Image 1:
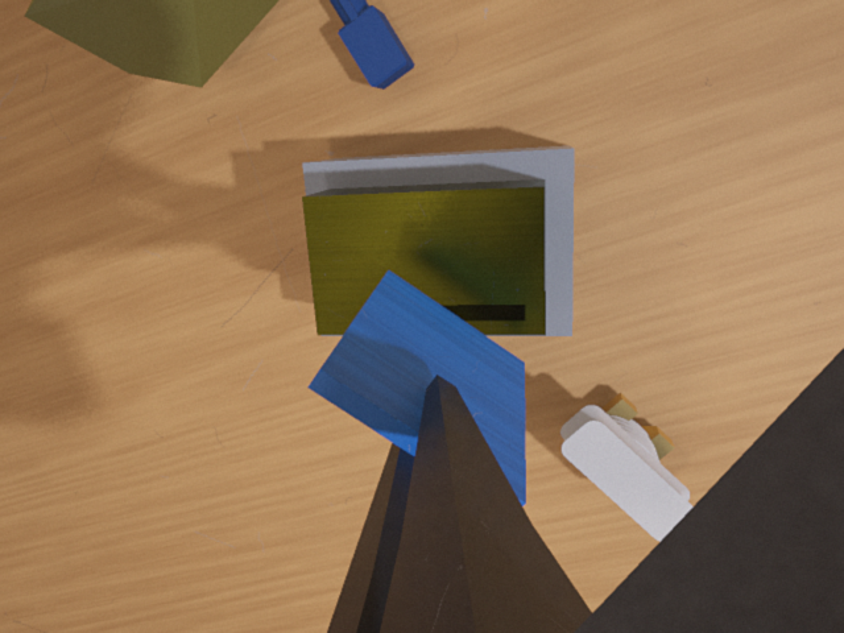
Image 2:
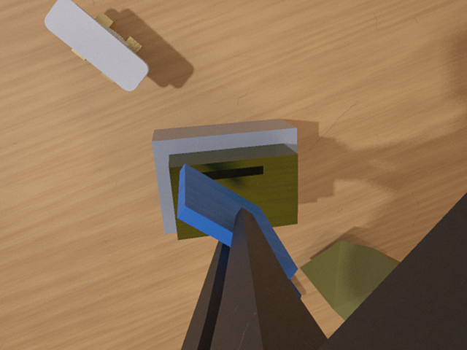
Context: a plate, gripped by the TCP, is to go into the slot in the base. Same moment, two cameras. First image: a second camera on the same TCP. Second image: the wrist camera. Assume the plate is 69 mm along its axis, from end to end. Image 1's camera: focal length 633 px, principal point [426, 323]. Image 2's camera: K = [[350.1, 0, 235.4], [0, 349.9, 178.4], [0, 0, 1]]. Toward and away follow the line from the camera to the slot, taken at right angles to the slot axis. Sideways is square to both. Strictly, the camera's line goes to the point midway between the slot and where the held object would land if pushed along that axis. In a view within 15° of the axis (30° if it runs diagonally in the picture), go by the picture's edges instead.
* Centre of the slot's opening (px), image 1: [449, 313]
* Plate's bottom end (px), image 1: [452, 323]
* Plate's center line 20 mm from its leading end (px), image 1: [445, 349]
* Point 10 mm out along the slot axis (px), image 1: [444, 321]
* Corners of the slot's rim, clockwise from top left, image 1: [376, 305], [525, 304], [525, 320], [377, 321]
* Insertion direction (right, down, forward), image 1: [0.17, -0.29, 0.94]
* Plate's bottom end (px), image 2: [221, 190]
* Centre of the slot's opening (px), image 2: [223, 174]
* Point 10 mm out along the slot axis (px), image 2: [225, 179]
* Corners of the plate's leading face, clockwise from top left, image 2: [185, 163], [260, 208], [255, 215], [179, 171]
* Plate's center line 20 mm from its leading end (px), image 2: [225, 201]
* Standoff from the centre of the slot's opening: 19.3 mm
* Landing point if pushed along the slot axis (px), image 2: [217, 178]
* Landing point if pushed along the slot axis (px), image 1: [460, 306]
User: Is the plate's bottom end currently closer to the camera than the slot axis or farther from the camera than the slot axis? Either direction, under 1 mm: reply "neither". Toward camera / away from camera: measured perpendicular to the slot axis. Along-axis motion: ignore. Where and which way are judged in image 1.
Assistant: Closer
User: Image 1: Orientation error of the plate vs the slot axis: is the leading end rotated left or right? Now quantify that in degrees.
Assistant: 3.5° left
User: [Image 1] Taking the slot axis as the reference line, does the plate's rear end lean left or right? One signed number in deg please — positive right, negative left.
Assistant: 3.5
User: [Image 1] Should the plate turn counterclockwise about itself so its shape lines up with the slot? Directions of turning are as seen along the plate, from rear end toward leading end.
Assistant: Yes
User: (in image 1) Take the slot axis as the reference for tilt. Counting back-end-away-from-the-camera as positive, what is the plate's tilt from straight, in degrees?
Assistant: 2.8 degrees
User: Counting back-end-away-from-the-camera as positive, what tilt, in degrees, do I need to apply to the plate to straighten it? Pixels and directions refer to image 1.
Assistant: -2.8 degrees
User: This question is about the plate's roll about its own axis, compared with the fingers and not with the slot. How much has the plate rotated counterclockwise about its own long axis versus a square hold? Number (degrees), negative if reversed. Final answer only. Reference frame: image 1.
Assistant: 0.4
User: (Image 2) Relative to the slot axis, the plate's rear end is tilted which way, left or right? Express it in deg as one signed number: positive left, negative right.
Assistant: 0.5
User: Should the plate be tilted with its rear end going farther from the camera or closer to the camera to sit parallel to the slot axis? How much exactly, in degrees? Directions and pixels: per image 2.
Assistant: 4.5° farther
